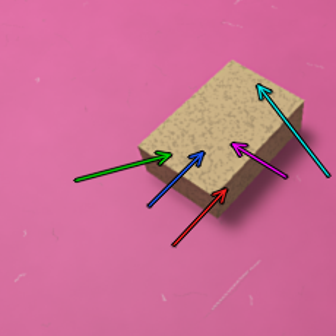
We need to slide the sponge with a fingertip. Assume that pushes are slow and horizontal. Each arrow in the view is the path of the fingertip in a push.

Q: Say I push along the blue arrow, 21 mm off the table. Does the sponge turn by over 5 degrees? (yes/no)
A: no
